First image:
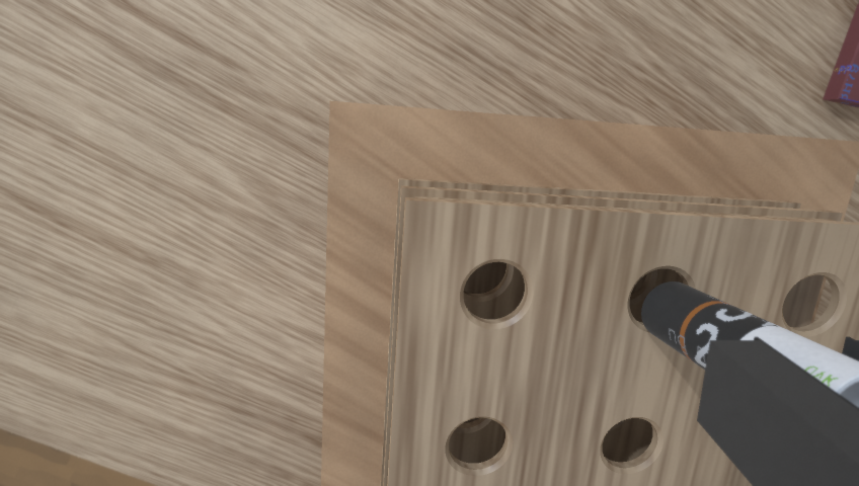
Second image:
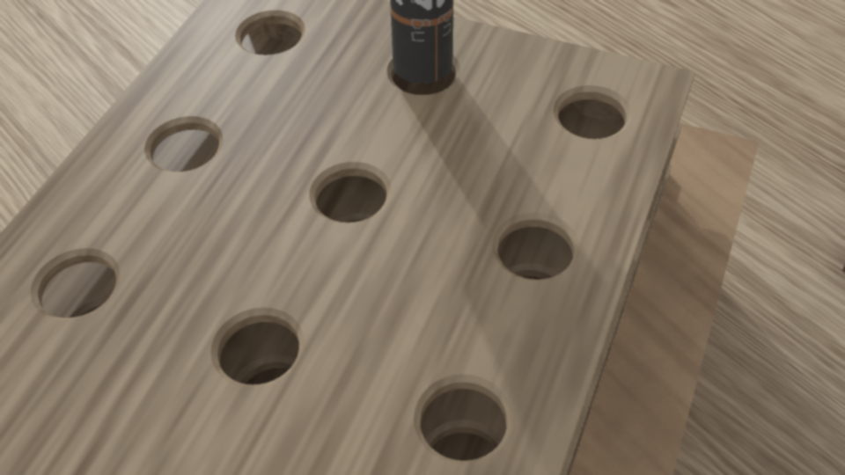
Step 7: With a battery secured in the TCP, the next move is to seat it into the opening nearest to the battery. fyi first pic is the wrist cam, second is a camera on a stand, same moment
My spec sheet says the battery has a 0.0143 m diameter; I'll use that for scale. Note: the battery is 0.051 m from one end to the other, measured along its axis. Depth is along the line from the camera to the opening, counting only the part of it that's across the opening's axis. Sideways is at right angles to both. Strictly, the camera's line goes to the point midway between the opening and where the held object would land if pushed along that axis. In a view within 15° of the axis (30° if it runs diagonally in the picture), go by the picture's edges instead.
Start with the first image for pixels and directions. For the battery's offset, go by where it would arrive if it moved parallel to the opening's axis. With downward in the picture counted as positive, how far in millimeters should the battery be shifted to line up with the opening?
-1.0 mm
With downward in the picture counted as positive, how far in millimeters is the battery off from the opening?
+1.0 mm
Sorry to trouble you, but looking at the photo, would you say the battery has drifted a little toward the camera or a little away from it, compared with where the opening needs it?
away
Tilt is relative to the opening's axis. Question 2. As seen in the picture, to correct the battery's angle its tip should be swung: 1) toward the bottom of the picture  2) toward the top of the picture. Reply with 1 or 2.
2
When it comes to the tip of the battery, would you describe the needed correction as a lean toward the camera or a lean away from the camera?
Toward
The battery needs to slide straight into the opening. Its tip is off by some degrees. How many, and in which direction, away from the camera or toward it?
2.4 degrees, away from the camera.
